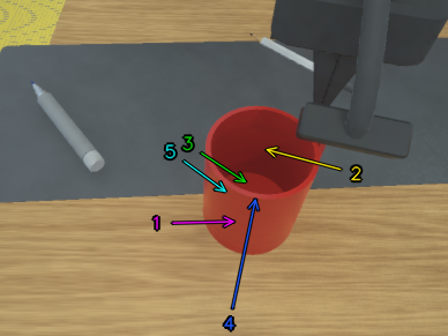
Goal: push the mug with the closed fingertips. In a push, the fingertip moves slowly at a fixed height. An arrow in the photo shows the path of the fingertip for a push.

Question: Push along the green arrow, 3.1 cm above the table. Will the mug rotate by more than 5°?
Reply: No.
